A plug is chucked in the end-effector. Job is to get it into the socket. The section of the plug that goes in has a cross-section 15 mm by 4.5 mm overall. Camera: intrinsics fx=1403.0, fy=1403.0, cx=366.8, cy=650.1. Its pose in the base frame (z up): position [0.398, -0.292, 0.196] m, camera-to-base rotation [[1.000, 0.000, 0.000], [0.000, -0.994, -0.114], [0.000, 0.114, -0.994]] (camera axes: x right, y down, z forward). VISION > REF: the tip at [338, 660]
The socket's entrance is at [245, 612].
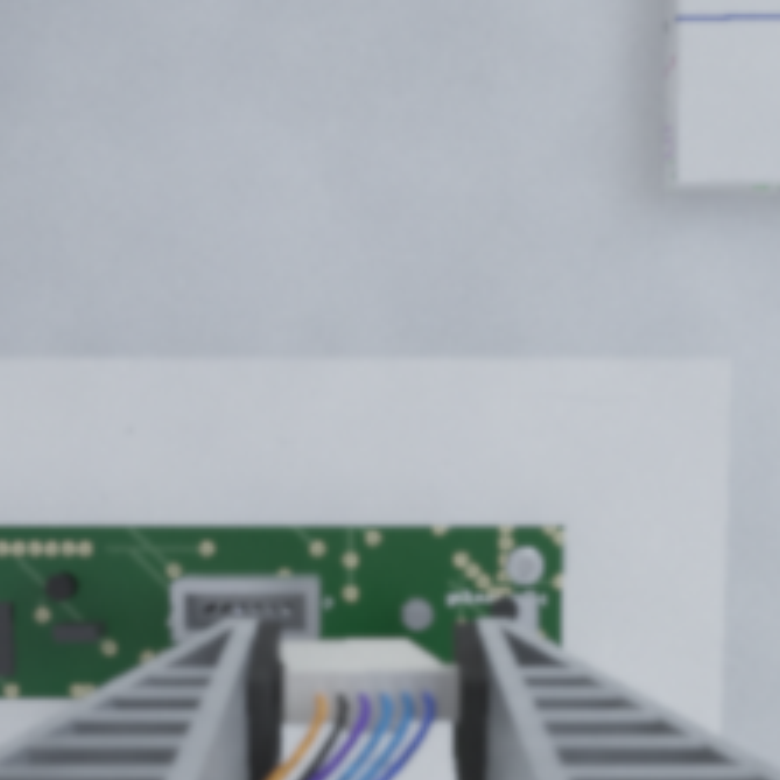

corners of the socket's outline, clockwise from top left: [183, 593], [305, 593], [305, 630], [184, 630]
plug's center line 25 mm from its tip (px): [371, 695]
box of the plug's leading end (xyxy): [270, 639, 405, 682]
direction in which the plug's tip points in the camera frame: [-0.15, -0.12, 0.98]
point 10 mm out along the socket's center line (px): [237, 619]
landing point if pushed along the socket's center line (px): [341, 641]
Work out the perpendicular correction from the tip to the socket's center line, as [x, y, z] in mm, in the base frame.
[-12.1, 3.7, 0.0]
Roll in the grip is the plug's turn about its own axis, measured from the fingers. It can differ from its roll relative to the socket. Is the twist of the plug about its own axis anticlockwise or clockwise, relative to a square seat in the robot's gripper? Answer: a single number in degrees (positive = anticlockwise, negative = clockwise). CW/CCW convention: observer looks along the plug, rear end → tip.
0
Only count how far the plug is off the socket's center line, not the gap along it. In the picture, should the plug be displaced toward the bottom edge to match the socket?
No
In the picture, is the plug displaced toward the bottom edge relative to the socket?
Yes
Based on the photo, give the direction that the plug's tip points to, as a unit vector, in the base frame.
[-0.15, 0.01, -0.99]
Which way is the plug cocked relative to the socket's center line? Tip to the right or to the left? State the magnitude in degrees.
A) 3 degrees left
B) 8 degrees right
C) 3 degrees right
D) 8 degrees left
D
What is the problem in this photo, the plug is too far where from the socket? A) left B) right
B
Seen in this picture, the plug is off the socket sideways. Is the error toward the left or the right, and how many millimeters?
Toward the right, 12 mm
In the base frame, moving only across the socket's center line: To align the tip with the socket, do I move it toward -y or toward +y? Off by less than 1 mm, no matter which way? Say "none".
+y
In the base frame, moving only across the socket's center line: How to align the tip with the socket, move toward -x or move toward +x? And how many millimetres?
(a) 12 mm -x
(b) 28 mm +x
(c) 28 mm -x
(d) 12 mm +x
a
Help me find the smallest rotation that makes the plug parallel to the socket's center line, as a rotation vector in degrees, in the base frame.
[-1, -8, 0]
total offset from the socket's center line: 13 mm
